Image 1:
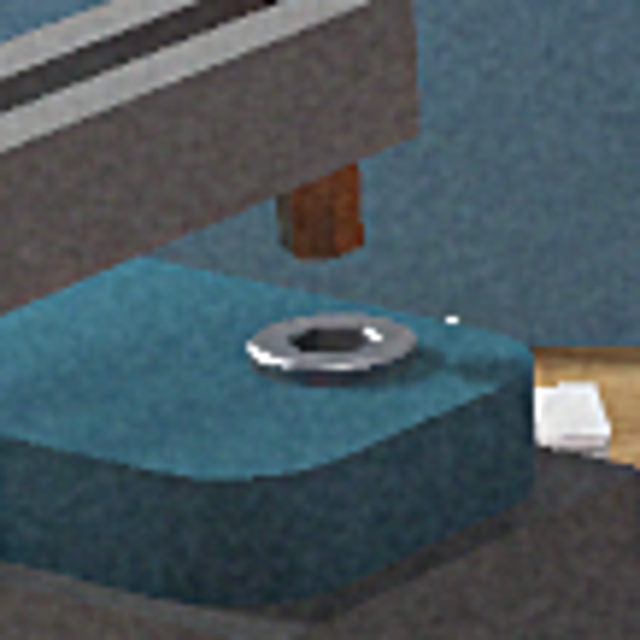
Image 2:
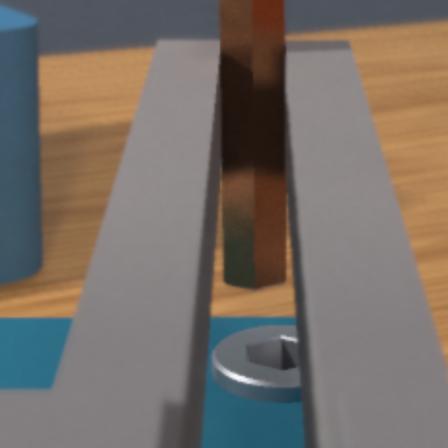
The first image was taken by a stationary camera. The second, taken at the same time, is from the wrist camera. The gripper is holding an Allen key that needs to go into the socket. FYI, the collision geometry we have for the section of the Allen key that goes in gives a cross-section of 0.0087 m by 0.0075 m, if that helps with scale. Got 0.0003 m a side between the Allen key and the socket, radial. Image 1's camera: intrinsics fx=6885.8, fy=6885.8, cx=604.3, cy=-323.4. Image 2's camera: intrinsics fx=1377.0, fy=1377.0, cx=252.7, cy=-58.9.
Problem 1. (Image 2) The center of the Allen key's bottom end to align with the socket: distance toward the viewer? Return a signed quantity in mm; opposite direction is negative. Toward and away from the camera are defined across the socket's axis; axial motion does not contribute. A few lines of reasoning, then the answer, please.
Image 2: lower end at (254, 278), socket at (282, 352)
Image 1: lower end at (321, 249), socket at (332, 339)
Let g be the gap along the axis, d the offset away from image 2's camera, and s the offset to the right in image 2
s ≈ -3.4 mm
In image 2 it looks 8.5 mm out along the axis: 0.91 g + 0.4 d = 8.5
In image 1 it looks -0.9 mm across the axis (right is positive): 0.64 d + 0.77 s = -0.9
Solving: g = 8.2 mm, d = 2.7 mm
Answer: 2.7
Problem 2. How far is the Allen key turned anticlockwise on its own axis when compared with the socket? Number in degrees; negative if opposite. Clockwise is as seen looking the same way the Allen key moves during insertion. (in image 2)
0
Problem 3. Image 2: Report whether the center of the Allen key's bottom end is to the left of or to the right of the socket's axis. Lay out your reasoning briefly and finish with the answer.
Lower end at (254, 278), socket at (282, 352)
Gap along the axis ≈ 8.1 mm
Pushed straight in, it lands at (254, 343)
Its miss has a component of 27.9 px to the left
Scale that way ≈ 8.31 px/mm
Offset = 27.9 / 8.31 = 3.4 mm
Answer: Left
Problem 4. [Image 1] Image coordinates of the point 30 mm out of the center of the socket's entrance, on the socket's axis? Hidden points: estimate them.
(324, 51)
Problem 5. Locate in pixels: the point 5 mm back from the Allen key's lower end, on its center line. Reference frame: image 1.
(318, 202)
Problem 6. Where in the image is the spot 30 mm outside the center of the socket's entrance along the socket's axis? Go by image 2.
(283, 107)
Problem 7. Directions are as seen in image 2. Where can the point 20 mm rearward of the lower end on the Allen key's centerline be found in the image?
(253, 118)
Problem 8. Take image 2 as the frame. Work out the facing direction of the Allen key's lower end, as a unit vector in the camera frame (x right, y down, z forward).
[0.01, 0.99, 0.15]
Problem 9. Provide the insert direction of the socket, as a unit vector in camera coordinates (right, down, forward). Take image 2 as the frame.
[0.00, 0.99, 0.13]
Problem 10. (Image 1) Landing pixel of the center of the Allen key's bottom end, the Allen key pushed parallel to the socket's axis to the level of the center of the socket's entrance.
(323, 326)
